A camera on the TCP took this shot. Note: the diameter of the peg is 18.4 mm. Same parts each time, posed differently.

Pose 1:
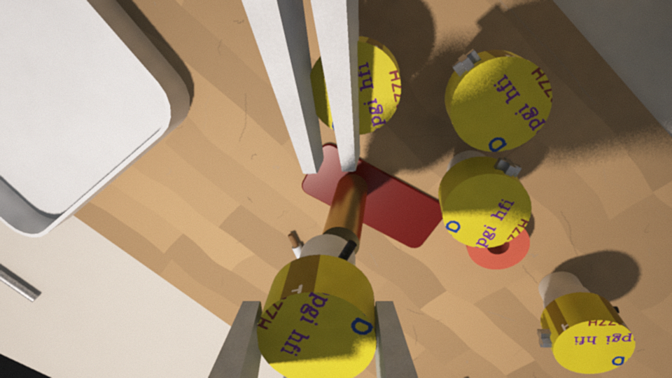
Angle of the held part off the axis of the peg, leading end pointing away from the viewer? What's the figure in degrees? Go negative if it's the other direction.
4
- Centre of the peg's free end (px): [339, 243]
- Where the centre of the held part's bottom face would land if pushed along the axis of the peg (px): [332, 241]

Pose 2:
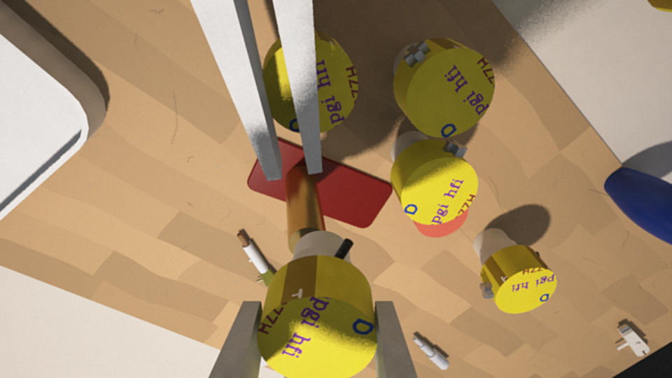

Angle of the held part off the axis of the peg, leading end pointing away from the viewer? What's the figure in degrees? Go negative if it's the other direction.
6
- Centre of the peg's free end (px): [308, 243]
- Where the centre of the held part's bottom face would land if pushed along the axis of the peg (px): [319, 237]
